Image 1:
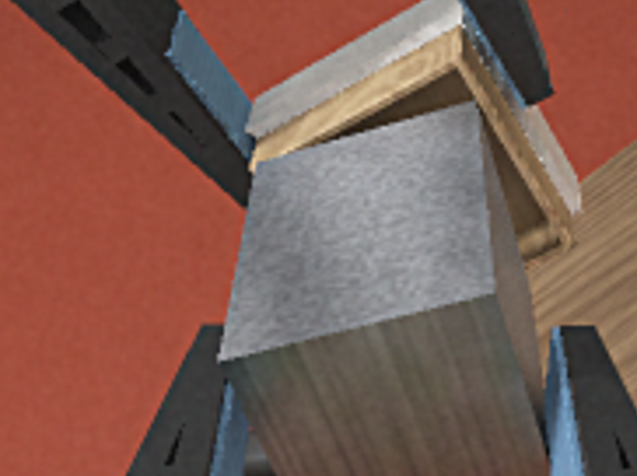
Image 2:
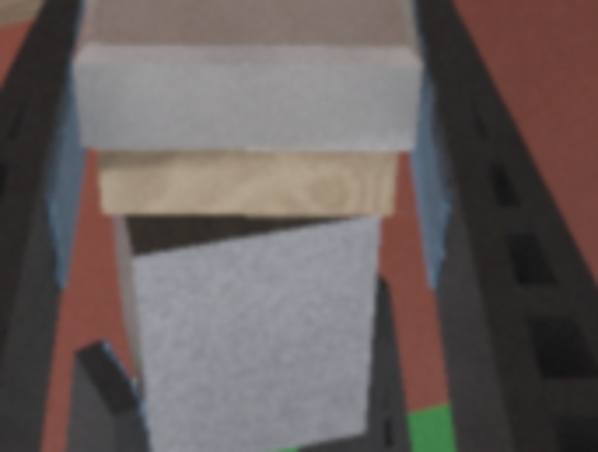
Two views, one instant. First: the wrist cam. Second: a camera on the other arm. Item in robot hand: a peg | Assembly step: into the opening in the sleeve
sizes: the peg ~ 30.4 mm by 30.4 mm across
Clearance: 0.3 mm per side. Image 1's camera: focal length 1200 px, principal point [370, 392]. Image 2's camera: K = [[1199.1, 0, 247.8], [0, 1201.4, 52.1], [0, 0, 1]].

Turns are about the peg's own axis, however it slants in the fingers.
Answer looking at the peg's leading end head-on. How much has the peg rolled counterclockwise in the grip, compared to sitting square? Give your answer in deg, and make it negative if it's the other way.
-17.5
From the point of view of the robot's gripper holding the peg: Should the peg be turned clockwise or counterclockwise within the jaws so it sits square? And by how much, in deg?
17.5° clockwise
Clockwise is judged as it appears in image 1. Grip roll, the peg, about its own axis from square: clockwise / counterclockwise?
counterclockwise
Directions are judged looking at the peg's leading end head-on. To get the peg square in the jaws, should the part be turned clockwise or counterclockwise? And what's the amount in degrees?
17.5° counterclockwise
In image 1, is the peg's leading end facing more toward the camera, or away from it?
away
